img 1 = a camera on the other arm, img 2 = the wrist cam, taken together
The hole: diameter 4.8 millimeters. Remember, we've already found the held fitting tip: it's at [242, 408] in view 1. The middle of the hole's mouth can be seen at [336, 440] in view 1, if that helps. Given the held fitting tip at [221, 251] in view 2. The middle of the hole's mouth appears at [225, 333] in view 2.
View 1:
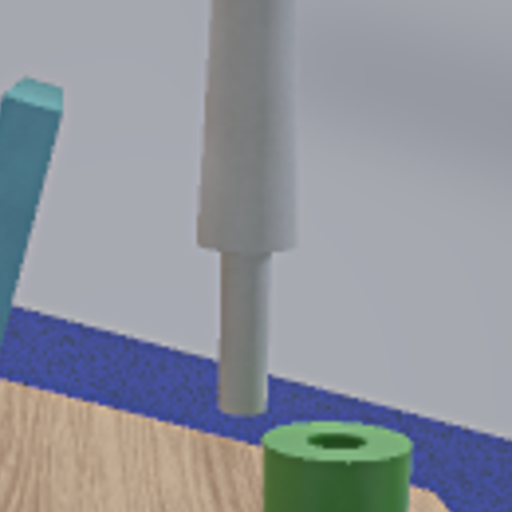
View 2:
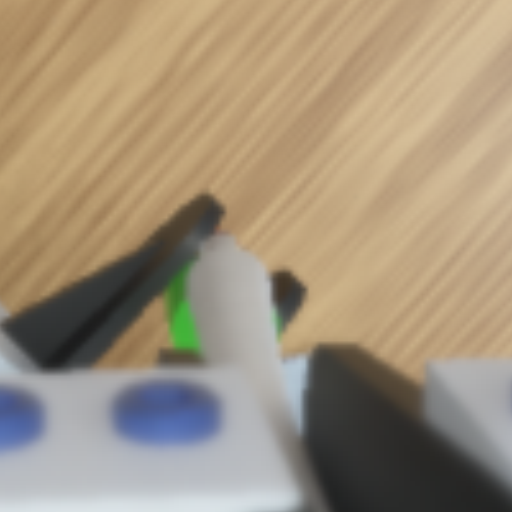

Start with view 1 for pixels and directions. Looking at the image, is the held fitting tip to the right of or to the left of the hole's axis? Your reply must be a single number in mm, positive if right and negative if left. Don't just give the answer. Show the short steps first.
Leading end at [242, 408], hole at [336, 440]
Gap along the axis ≈ 1.1 mm
Pushed straight in, it lands at [241, 421]
Its miss has a component of 95.4 px left
Scale that way ≈ 12.04 px/mm
Offset = 95.4 / 12.04 = 7.9 mm
So: -7.9

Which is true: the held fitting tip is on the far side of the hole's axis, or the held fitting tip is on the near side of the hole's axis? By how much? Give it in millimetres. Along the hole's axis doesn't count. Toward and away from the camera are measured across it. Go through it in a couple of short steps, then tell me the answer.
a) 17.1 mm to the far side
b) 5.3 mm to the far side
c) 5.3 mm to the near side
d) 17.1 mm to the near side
View 1: leading end at [242, 408], hole at [336, 440]
View 2: leading end at [221, 251], hole at [225, 333]
Let g be the gap along the axis, d the offset away from view 1's camera, and s the offset to the right in view 1
s ≈ -7.9 mm
In view 1 it looks 2.4 mm out along the axis: 0.96 g + 0.27 d + 0.01 s = 2.4
In view 2 it looks 2.5 mm across the axis (right is positive): 0.95 d + 0.32 s = 2.5
Solving: g = 1.1 mm, d = 5.3 mm
So: b

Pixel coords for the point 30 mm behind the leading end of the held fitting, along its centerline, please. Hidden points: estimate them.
[252, 44]

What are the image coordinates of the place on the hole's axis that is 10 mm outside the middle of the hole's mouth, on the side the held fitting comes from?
[341, 318]

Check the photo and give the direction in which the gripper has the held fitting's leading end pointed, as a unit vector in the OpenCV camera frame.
[0.00, 0.95, 0.30]

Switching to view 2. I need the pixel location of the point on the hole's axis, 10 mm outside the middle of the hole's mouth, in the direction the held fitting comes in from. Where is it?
[235, 358]

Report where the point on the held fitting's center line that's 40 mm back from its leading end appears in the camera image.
[244, 374]

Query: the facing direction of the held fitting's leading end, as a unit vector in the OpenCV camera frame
[0.06, -0.20, 0.98]

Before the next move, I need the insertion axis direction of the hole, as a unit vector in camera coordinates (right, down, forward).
[0.02, -0.16, 0.99]

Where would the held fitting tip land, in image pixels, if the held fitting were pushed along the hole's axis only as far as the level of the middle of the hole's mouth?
[220, 249]
